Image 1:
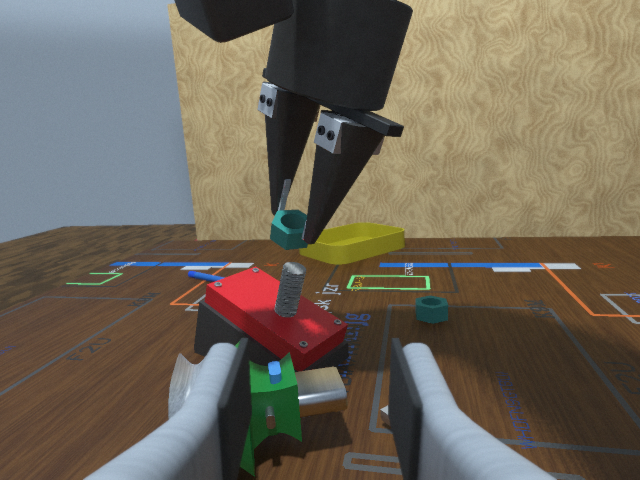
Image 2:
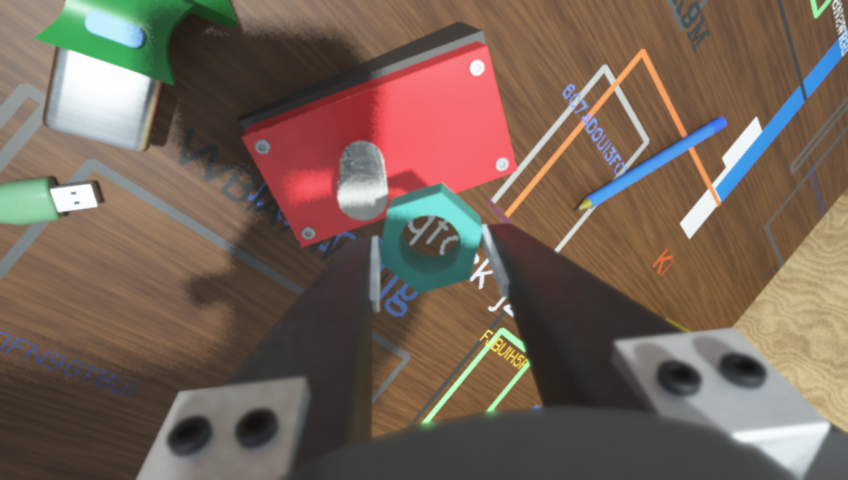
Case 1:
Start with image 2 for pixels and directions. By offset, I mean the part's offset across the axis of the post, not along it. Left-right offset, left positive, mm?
-19.0 mm
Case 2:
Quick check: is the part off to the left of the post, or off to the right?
It's off to the right.
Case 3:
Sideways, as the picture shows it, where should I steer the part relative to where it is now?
Further left
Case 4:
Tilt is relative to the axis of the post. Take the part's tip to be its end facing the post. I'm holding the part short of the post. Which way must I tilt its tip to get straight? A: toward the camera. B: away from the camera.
A
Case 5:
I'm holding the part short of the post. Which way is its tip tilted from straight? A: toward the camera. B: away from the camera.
B
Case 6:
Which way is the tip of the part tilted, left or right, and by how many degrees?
Right, 8 degrees
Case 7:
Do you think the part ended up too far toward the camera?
No
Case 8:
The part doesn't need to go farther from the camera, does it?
No, it doesn't.
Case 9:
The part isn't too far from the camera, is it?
Yes, it is.
